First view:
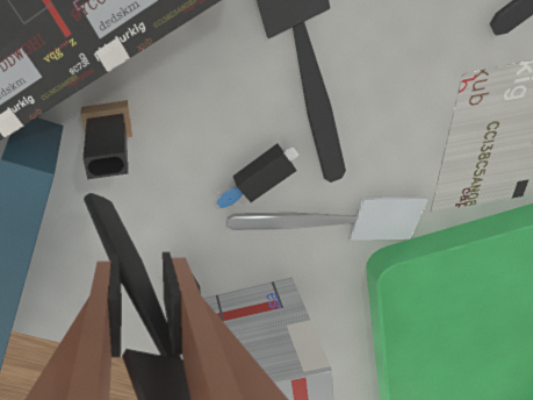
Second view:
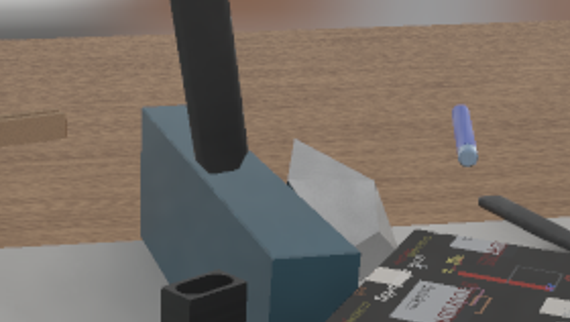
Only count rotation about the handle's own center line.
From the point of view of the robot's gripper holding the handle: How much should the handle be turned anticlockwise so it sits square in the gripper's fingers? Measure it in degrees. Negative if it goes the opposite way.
30
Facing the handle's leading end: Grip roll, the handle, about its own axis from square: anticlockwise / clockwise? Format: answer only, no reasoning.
Anticlockwise
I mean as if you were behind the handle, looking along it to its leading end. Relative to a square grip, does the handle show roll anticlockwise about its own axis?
No
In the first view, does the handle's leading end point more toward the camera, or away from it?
Away
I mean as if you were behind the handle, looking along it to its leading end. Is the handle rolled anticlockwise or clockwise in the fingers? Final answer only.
Clockwise
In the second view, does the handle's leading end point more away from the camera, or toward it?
Away
